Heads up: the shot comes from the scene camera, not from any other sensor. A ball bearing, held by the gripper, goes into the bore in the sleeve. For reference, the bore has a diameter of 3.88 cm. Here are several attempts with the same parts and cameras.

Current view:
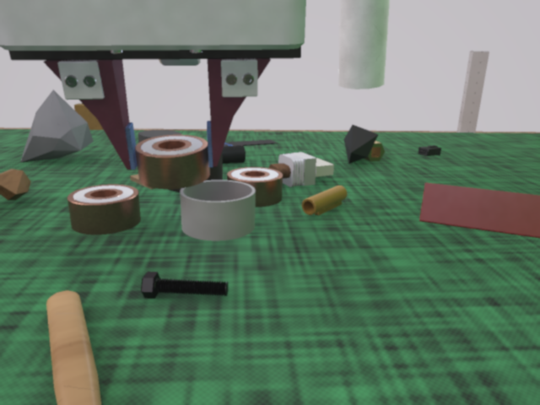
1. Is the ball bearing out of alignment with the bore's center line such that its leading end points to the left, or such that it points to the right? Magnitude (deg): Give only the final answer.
Right, 2°
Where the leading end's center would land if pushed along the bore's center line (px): (175, 190)

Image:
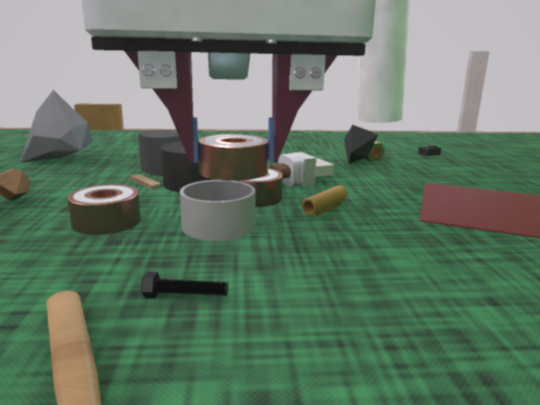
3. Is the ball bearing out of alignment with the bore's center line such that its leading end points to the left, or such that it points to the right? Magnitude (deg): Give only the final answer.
0°
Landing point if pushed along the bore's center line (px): (234, 190)

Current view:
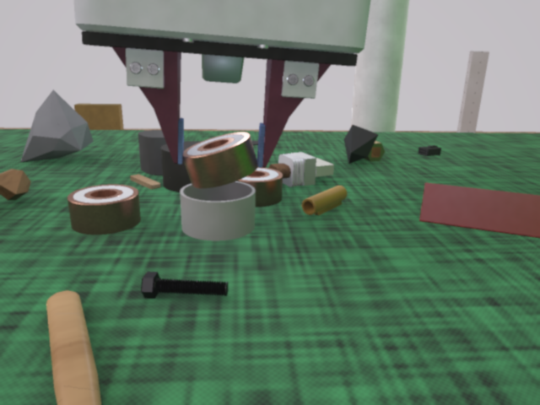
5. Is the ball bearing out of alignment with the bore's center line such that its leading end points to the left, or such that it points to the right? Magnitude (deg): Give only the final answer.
Right, 16°
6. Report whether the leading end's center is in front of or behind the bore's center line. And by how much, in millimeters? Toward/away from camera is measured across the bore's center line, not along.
In front, 1 mm
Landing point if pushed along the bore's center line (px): (225, 190)

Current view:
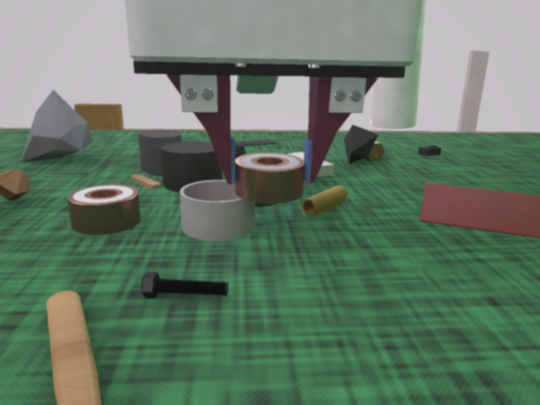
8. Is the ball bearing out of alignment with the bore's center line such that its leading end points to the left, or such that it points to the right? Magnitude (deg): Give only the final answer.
0°
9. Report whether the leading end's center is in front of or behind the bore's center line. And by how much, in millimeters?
In front, 5 mm
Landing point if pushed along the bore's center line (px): (269, 192)

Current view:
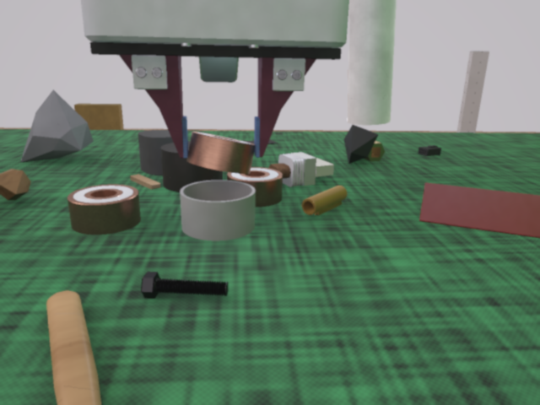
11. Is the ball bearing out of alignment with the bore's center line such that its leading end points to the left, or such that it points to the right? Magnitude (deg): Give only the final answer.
Left, 12°
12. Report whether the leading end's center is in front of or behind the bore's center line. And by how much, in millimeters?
Behind, 19 mm
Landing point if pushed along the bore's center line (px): (218, 180)

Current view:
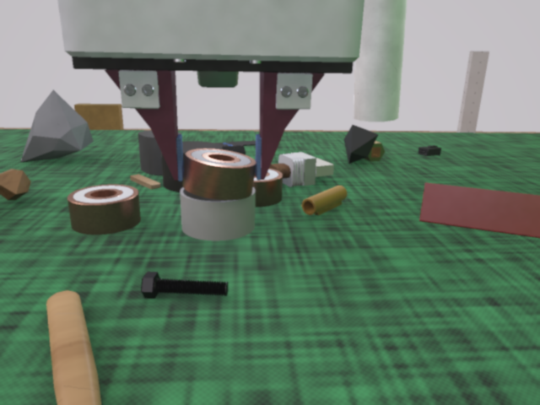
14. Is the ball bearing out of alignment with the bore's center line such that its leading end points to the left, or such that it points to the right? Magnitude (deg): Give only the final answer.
Left, 7°
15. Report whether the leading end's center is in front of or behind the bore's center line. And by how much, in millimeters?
In front, 5 mm
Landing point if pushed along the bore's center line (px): (217, 192)

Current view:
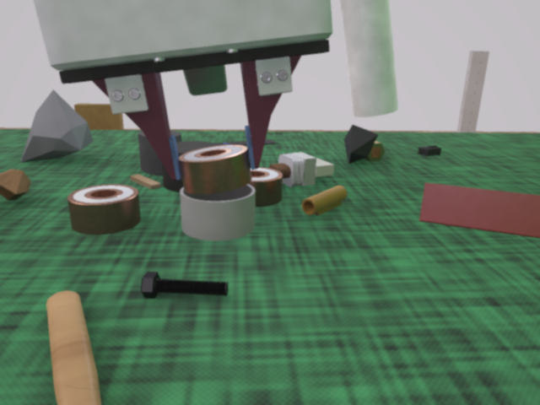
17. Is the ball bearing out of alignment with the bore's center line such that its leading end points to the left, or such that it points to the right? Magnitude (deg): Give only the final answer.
Right, 8°
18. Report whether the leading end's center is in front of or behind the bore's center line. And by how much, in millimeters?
0 mm
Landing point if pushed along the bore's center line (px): (218, 190)

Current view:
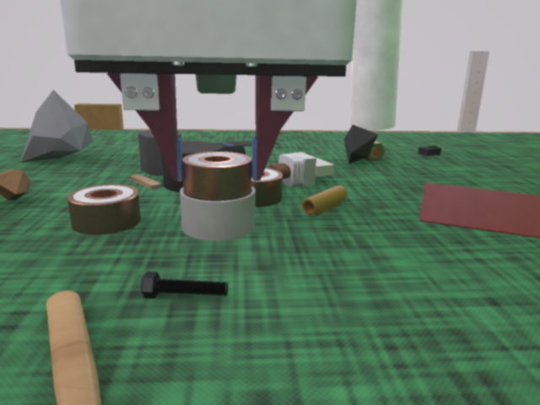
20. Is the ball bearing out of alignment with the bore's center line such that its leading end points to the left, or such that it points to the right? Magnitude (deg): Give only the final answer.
0°
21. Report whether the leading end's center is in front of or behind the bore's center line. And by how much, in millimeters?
0 mm
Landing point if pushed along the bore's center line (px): (218, 190)
